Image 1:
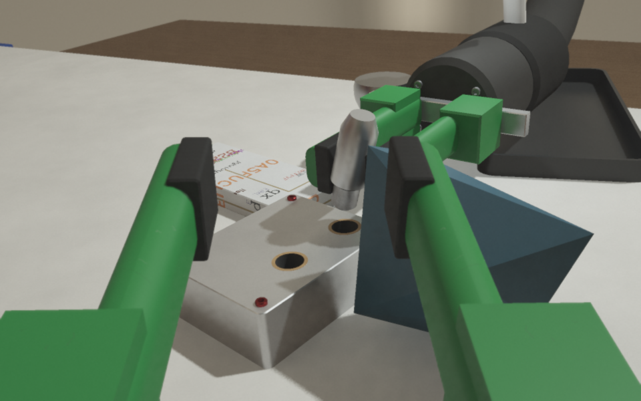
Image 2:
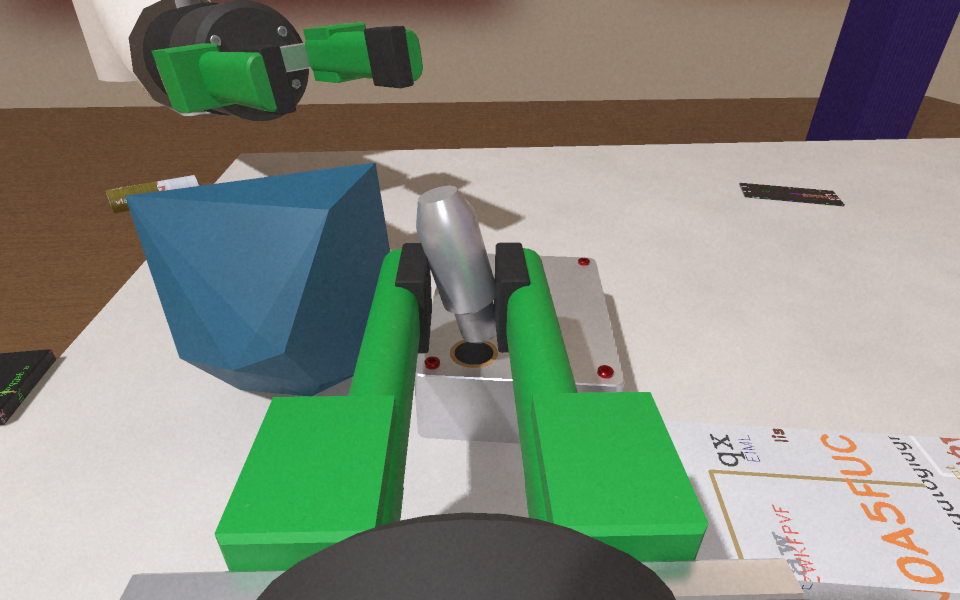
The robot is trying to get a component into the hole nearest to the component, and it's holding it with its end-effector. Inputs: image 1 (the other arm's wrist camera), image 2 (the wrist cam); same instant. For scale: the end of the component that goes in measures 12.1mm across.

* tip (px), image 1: [343, 205]
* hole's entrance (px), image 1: [344, 226]
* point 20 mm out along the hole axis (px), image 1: [342, 187]
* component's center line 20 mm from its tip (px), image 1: [351, 168]
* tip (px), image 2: [482, 334]
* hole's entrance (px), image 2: [473, 352]
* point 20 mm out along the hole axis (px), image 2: [474, 299]
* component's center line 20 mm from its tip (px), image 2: [464, 280]
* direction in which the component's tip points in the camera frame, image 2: [0.25, 0.82, 0.51]
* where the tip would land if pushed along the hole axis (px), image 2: [481, 358]
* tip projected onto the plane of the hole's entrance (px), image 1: [344, 222]
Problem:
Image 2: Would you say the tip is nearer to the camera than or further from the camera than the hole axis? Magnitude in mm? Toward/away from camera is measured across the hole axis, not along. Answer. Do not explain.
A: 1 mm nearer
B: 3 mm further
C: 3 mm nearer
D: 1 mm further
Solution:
C
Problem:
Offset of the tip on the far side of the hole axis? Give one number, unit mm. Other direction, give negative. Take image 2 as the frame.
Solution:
-3
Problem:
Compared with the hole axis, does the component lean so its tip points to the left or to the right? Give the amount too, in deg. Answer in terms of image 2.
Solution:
15° right
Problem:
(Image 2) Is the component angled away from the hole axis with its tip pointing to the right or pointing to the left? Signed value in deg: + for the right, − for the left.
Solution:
15
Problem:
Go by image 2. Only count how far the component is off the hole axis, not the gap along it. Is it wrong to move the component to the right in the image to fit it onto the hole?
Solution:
Yes
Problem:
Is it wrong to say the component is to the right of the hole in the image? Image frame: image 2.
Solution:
No
